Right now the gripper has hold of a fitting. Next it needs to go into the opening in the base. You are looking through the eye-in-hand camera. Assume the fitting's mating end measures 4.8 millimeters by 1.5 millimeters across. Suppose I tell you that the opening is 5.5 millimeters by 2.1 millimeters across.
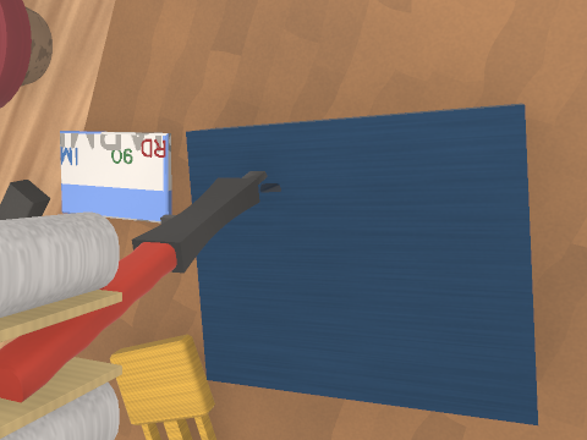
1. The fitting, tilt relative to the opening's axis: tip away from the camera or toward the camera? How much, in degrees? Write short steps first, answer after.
Tip at [258, 173]
50 mm back along its center line: [162, 252]
If it were straight, that would be at [158, 206]
The difference has a component of 13.7 px away from the camera
At about 4.96 px/mm, that's 13.7 / 4.96 = 2.8 mm
Its back end leans asin(2.8 / 50) = 3° that way, so its tip points toward the camera
Final answer: toward, 3 degrees
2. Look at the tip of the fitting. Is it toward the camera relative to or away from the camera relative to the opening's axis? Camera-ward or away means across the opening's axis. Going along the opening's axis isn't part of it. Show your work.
Tip at [258, 173], opening at [270, 187]
Gap along the axis ≈ 1.0 mm
Pushed straight in, it lands at [259, 173]
Its miss has a component of 5.2 px away from the camera
Scale that way ≈ 3.91 px/mm
Offset = 5.2 / 3.91 = 1.3 mm
Final answer: away
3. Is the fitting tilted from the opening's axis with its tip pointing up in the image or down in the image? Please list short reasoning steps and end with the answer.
Tip at [258, 173]
50 mm back along its center line: [162, 252]
If it were straight, that would be at [158, 206]
The difference has a component of 44.5 px down in the image
At about 5.8 px/mm, that's 44.5 / 5.8 = 7.7 mm
Its back end leans asin(7.7 / 50) = 9° that way, so its tip points up in the image
Final answer: up
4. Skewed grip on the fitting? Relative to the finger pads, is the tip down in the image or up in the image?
up
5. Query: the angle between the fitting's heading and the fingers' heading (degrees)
16 degrees
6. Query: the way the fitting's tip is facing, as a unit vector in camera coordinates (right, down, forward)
[0.47, -0.27, 0.84]
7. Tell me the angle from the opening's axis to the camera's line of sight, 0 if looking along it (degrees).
20 degrees
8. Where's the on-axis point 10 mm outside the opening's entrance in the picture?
[256, 193]
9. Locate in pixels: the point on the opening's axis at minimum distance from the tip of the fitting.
[269, 188]
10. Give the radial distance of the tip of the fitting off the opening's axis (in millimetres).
4.4 mm
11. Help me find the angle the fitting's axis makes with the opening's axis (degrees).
9 degrees
